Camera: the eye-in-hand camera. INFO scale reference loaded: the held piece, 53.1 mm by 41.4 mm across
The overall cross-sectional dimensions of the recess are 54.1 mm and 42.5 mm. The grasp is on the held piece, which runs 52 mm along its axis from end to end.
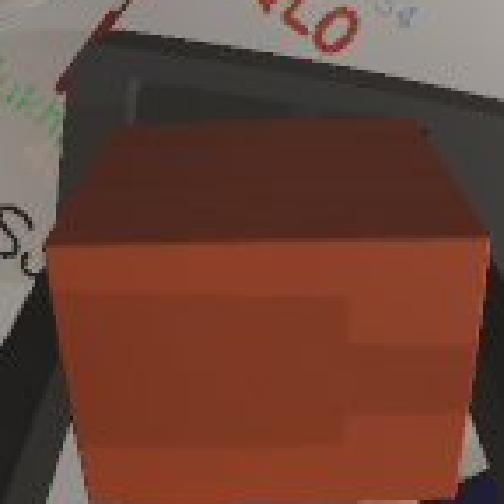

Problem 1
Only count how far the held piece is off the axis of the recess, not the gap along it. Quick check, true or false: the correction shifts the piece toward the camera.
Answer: True
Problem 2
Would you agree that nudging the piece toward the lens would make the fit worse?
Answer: No
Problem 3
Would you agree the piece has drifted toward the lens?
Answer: No
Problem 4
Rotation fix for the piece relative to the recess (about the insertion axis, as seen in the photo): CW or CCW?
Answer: CW
